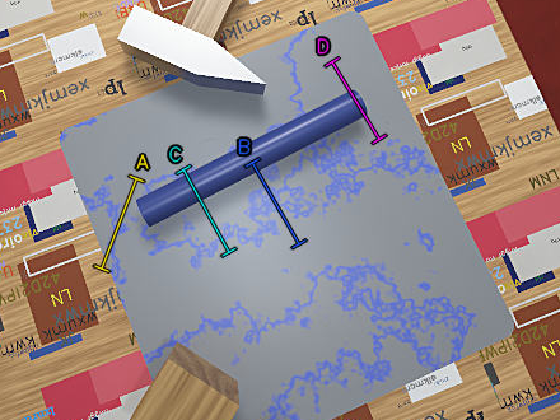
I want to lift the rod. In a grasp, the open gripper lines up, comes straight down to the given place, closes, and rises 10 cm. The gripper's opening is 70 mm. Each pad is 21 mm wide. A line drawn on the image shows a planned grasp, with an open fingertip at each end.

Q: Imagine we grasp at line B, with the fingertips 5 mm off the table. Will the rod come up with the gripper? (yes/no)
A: no
